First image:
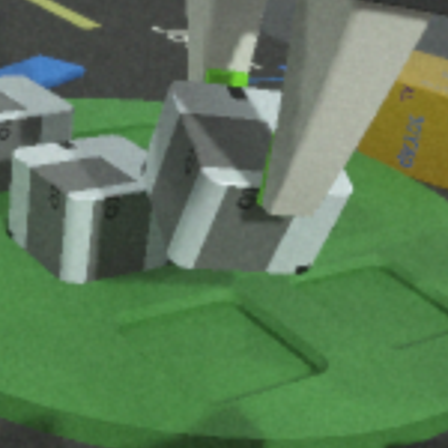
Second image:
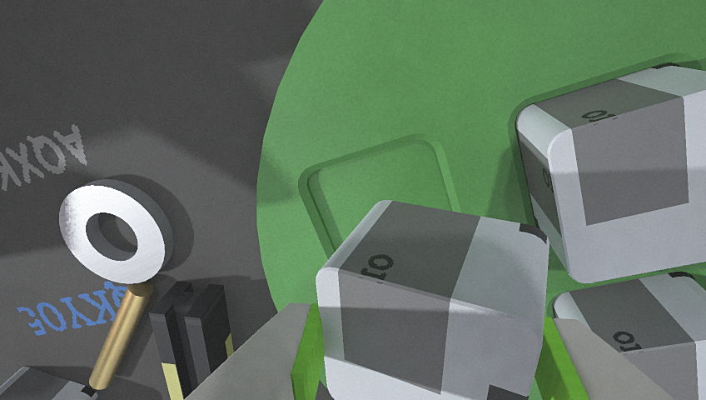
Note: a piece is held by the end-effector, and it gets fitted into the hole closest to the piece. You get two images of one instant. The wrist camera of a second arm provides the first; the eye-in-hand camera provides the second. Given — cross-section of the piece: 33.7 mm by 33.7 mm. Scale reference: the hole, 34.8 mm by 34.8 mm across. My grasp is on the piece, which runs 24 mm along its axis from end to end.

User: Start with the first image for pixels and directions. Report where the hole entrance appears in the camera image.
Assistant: (219, 341)
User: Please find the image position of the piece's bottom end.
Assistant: (224, 217)
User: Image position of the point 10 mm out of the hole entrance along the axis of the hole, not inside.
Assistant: (227, 303)
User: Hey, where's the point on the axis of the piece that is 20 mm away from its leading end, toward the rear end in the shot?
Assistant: (254, 150)
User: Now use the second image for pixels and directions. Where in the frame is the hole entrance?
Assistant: (384, 218)
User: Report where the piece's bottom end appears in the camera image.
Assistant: (448, 280)
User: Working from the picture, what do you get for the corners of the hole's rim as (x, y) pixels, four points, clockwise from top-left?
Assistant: (299, 177), (431, 136), (465, 257), (345, 284)
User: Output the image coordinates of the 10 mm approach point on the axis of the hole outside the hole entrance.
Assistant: (381, 236)
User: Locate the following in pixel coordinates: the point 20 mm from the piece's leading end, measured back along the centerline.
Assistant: (420, 351)
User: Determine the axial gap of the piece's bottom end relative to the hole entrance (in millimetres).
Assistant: 24 mm
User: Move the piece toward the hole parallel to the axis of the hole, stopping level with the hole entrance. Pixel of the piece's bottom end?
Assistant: (440, 228)
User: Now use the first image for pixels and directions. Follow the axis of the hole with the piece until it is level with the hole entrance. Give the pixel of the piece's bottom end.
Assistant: (208, 307)
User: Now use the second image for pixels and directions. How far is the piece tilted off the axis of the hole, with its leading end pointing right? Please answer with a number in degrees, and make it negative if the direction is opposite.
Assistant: 18.1
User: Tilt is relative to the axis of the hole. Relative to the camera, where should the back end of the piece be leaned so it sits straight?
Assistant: Toward the camera
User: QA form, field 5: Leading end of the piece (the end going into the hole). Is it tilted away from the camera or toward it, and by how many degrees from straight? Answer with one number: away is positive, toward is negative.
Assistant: -3.6°
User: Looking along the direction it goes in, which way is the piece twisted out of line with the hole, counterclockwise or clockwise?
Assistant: It's twisted 18.7° clockwise out of line.
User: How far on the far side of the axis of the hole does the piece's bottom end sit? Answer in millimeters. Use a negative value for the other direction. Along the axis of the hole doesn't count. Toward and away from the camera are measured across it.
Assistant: 3
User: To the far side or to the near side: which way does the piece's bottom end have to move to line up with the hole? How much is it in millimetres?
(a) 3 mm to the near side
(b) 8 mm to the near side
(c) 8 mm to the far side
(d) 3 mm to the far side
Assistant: a
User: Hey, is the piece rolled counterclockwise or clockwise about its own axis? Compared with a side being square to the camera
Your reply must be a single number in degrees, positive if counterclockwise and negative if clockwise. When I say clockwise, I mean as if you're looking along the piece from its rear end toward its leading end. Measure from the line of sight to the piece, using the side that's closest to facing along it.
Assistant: 12.2
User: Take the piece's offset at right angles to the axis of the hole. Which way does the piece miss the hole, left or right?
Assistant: right
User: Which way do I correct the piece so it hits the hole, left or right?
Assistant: left
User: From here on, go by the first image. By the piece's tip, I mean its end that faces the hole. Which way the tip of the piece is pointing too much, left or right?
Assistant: It points too much to the left.
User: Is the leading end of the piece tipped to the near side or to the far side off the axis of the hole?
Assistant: Far side
